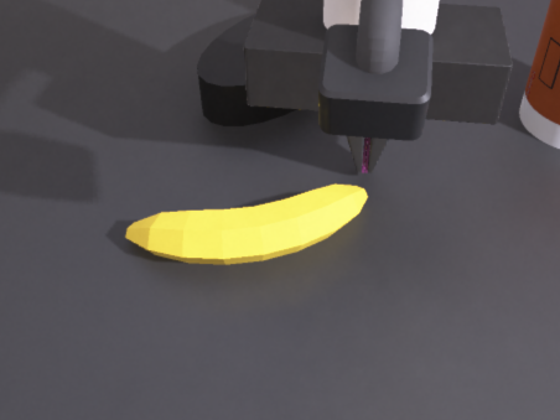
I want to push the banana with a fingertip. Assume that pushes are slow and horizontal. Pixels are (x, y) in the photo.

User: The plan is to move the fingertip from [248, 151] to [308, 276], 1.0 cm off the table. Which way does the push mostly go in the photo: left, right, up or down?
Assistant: down

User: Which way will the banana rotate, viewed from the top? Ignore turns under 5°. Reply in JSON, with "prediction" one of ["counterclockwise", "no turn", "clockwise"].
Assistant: {"prediction": "clockwise"}
